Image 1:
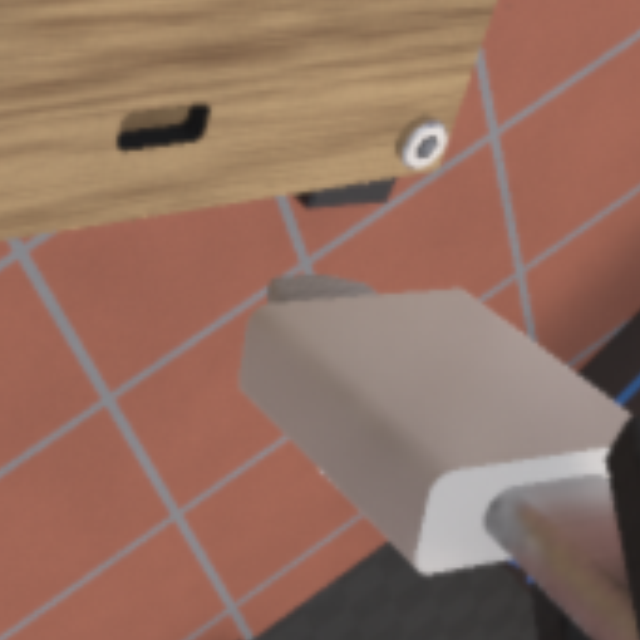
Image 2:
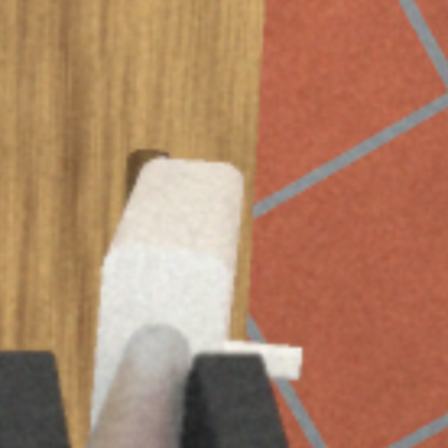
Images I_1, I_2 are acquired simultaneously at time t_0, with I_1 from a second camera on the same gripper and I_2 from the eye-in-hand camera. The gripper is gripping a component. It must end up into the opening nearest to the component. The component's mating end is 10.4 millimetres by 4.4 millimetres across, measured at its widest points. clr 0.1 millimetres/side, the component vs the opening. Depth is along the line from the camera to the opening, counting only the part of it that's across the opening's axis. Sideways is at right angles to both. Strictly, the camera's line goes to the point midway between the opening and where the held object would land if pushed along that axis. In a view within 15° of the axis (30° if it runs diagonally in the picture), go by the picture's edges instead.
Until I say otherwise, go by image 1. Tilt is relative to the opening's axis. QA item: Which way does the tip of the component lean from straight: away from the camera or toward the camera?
The tip leans 15° away from the camera.

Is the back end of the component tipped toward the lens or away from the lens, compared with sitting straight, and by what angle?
Toward the lens, 15°

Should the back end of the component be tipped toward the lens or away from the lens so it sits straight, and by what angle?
Away from the lens, 15°

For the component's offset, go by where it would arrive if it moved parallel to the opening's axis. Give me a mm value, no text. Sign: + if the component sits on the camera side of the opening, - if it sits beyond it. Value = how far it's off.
1.4

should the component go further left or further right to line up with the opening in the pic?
further right

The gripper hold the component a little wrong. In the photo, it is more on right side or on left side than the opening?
Left side
